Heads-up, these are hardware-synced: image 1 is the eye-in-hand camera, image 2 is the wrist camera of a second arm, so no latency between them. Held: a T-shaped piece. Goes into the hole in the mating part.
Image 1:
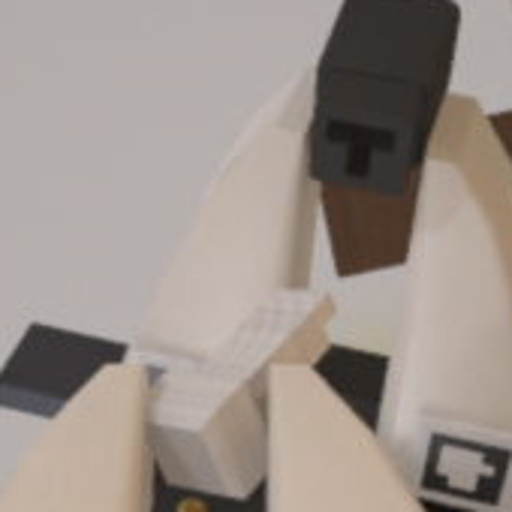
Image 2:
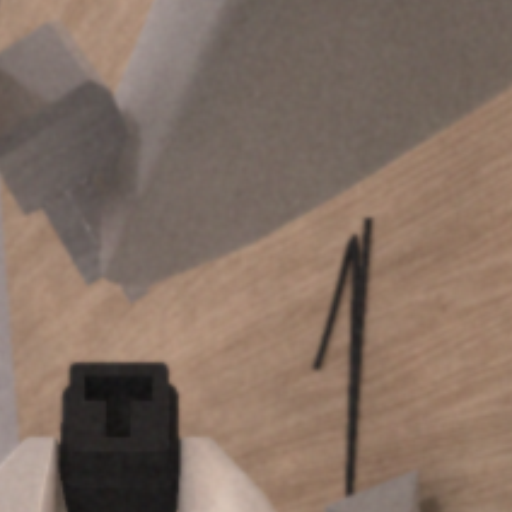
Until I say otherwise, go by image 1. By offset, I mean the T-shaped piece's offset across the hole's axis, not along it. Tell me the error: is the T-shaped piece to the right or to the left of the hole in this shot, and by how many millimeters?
To the right, 1.4 millimeters
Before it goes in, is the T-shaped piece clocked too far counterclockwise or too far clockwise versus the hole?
counterclockwise
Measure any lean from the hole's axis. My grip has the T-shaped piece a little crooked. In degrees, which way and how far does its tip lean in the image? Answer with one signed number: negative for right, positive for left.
-18°
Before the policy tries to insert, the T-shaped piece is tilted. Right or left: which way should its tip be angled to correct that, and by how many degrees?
Left, 18 degrees
